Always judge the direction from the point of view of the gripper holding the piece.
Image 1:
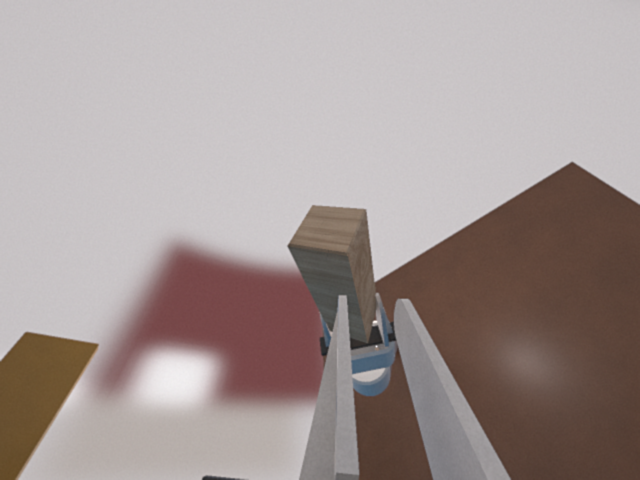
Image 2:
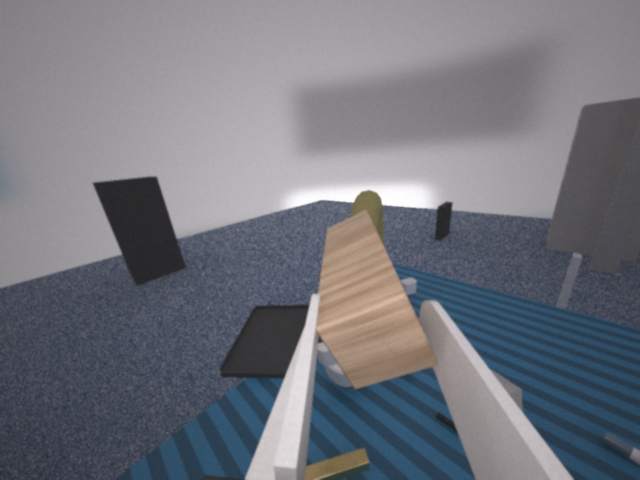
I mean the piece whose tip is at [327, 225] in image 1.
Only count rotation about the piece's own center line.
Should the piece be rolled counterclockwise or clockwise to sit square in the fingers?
Clockwise
